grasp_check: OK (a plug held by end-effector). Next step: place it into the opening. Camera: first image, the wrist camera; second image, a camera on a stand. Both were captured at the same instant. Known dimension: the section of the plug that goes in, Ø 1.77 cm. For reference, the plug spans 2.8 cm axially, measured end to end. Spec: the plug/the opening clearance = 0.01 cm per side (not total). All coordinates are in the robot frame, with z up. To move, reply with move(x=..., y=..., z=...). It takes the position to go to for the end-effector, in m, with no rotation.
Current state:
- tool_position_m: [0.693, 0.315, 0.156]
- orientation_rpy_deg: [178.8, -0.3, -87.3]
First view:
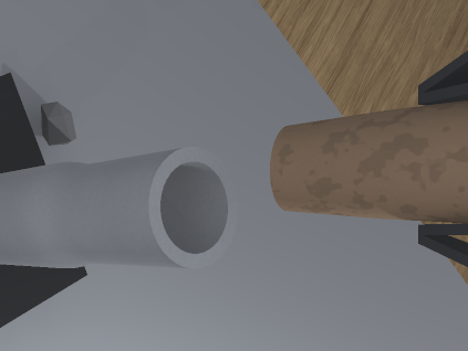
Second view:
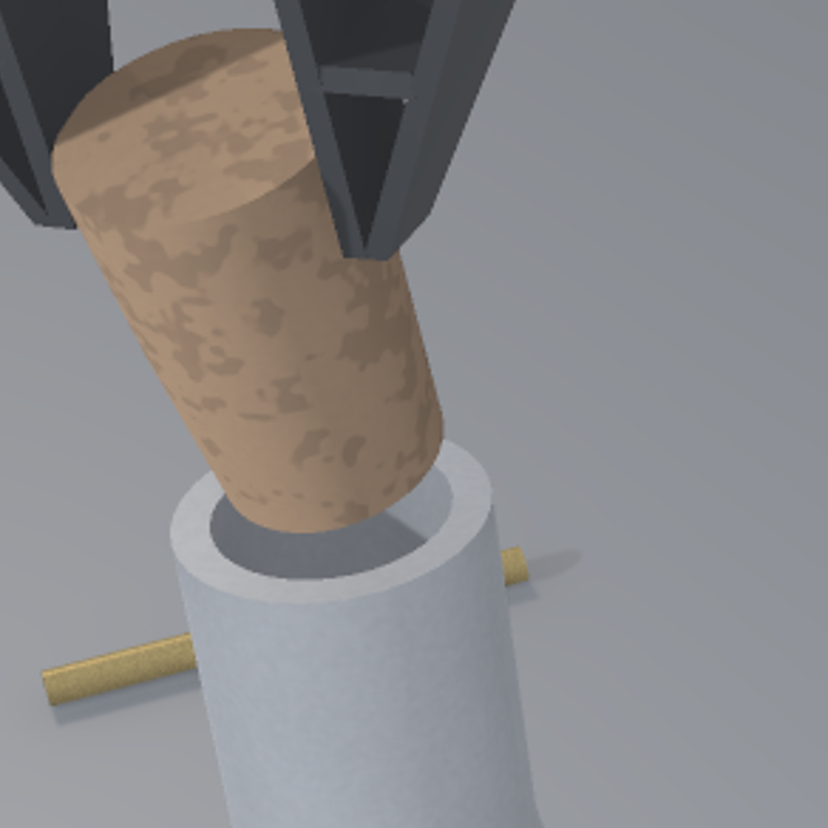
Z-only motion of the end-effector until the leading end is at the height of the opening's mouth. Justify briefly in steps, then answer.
Now at [0.693, 0.315, 0.156]
Move by [0.000, 0.000, -0.012]
x: 0.693 + 0.000 = 0.693
y: 0.315 + 0.000 = 0.315
z: 0.156 - 0.012 = 0.144
Answer: move(x=0.693, y=0.315, z=0.144)
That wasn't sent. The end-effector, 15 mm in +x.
move(x=0.708, y=0.315, z=0.156)
